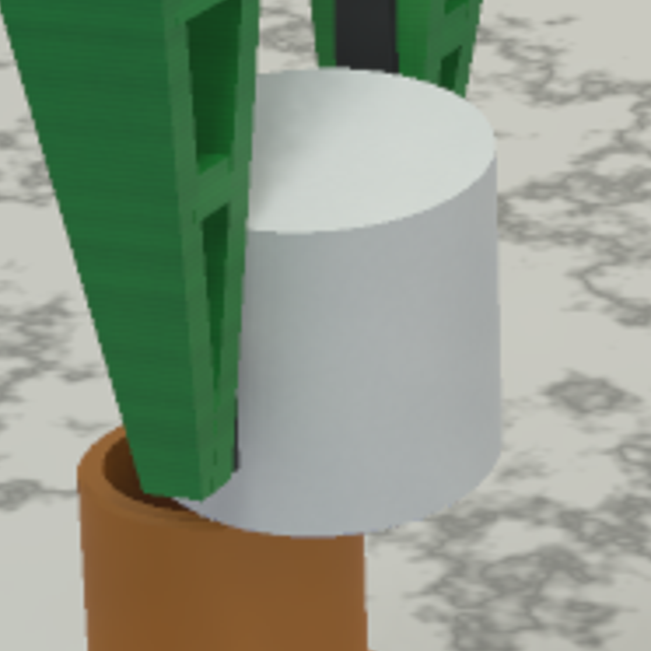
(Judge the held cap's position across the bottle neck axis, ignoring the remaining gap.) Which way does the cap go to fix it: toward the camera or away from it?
Away from the camera, 3 mm.
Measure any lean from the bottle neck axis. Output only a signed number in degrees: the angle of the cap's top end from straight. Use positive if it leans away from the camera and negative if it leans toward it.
-5.3
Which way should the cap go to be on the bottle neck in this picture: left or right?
left
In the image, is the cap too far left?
No
